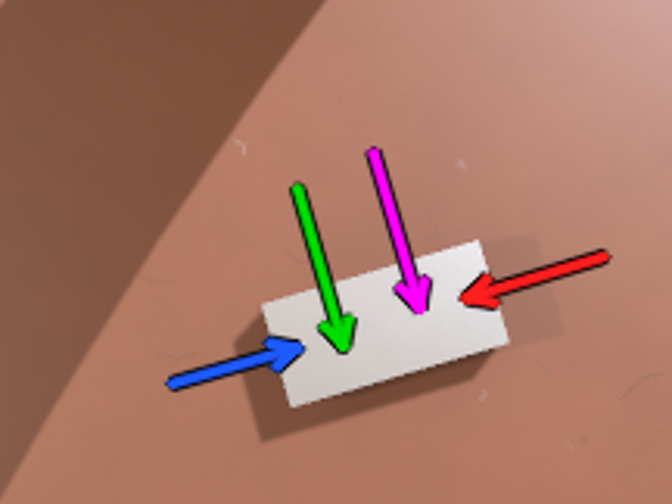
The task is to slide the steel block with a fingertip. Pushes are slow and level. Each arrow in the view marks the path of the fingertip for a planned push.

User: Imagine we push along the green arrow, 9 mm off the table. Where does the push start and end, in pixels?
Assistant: From (297, 188) to (343, 346)

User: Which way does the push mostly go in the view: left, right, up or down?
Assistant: down

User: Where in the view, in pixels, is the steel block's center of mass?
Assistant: (385, 322)

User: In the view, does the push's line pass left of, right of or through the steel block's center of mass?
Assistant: Left of it

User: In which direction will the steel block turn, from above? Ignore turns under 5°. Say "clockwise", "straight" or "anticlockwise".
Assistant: anticlockwise
